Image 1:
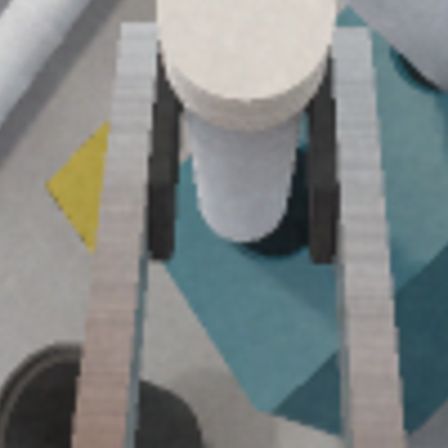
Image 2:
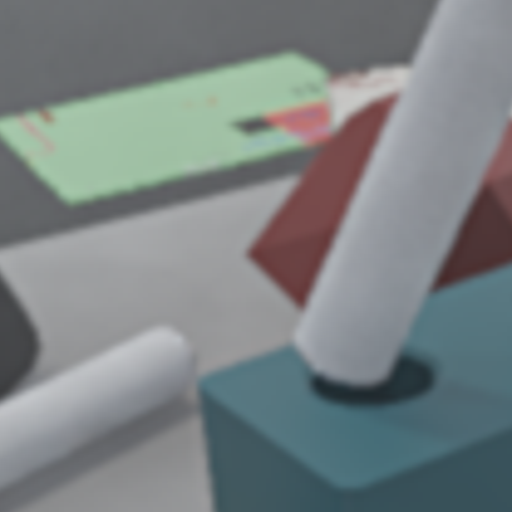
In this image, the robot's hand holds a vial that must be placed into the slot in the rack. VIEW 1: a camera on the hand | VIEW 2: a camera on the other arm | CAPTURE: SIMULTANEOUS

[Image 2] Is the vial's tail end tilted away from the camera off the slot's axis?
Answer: No
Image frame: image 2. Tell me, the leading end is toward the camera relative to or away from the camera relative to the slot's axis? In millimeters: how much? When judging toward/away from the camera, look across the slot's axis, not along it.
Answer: 0 mm
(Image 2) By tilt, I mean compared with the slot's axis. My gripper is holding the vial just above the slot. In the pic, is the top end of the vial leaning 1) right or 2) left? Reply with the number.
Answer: 1
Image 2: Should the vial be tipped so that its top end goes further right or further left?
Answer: left
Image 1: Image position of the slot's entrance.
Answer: [275, 198]
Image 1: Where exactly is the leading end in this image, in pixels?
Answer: [242, 196]
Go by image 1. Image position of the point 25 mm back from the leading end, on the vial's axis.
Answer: [243, 166]
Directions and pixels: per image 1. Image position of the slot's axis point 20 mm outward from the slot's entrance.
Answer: [217, 163]
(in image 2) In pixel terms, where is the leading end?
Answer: [340, 356]
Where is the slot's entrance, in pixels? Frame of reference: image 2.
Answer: [372, 374]
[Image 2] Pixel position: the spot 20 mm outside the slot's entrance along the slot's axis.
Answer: [361, 238]
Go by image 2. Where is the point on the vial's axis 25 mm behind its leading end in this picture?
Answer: [409, 206]
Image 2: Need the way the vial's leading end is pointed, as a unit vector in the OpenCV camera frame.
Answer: [-0.29, 0.80, 0.52]
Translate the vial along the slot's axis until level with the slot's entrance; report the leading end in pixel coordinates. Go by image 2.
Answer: [341, 374]
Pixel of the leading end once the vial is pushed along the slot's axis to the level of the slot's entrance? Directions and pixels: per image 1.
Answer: [250, 200]
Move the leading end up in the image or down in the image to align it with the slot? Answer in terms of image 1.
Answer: Up
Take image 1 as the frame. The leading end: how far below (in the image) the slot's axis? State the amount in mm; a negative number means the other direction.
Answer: 2
